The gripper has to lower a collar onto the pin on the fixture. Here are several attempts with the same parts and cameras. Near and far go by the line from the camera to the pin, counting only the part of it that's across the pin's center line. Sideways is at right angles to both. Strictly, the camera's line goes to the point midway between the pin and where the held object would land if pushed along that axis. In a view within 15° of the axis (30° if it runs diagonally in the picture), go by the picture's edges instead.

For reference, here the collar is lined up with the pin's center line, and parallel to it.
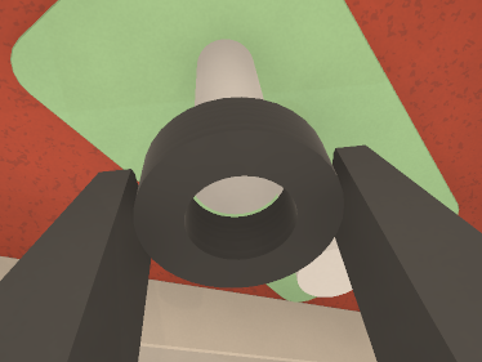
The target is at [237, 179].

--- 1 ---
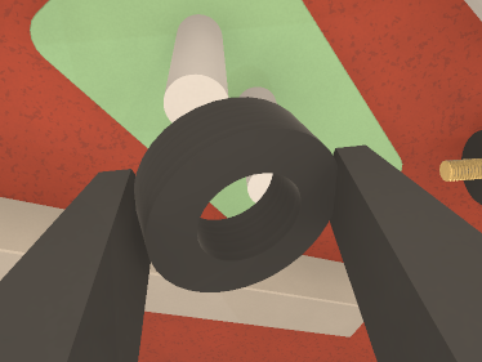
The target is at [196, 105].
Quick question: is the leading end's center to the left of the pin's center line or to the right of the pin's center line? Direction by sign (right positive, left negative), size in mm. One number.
5.2

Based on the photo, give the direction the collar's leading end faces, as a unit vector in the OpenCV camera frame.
[-0.40, -0.54, 0.74]

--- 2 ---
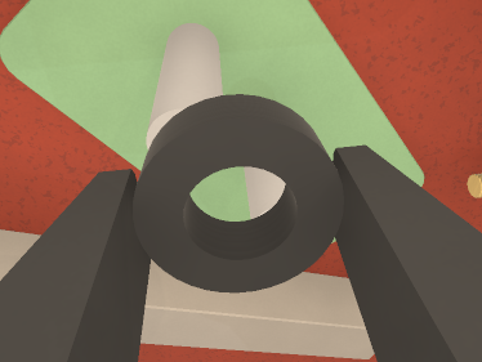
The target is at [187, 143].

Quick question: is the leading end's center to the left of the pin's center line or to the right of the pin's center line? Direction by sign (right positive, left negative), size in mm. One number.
7.8

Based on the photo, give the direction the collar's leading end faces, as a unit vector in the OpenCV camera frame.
[-0.11, -0.48, 0.87]

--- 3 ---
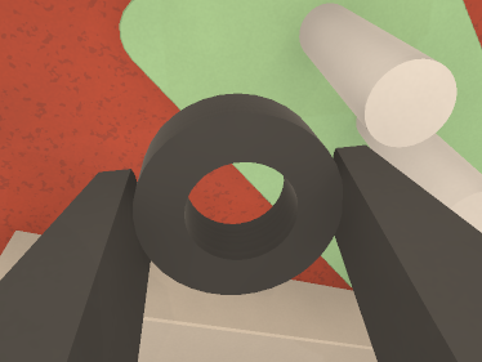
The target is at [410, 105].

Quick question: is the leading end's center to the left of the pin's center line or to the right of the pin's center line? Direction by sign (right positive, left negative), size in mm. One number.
-27.5

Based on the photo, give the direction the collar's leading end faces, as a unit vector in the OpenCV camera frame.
[-0.15, -0.42, 0.89]

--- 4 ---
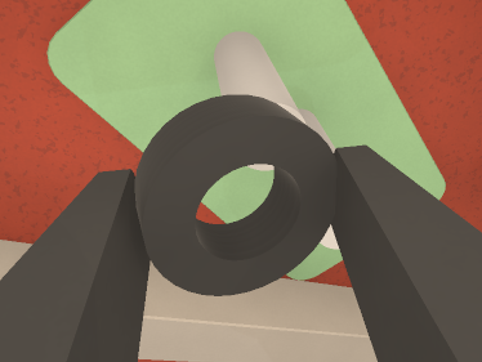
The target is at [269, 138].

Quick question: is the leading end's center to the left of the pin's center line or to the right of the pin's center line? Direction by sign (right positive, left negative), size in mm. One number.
-8.2

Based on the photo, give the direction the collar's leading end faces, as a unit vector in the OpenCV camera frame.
[-0.38, -0.44, 0.81]

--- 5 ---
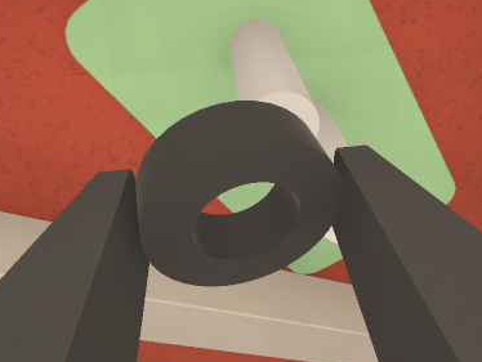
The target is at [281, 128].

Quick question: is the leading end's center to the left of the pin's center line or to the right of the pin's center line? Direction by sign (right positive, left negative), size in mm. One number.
-9.4

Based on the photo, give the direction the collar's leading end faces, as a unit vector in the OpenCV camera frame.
[-0.30, -0.63, 0.71]

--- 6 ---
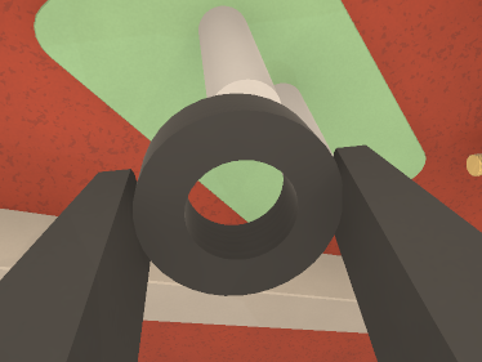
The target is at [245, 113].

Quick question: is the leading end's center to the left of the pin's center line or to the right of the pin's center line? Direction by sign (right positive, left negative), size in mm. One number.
-4.3

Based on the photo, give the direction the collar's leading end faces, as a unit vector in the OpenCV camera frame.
[-0.16, -0.40, 0.90]

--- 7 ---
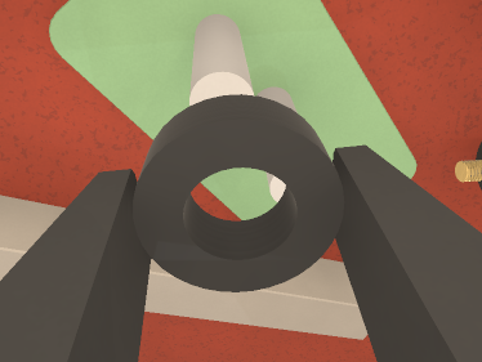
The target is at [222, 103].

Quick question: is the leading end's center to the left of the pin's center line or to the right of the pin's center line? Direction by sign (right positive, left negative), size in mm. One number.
1.5

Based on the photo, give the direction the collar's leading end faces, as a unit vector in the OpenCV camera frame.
[-0.09, -0.49, 0.87]
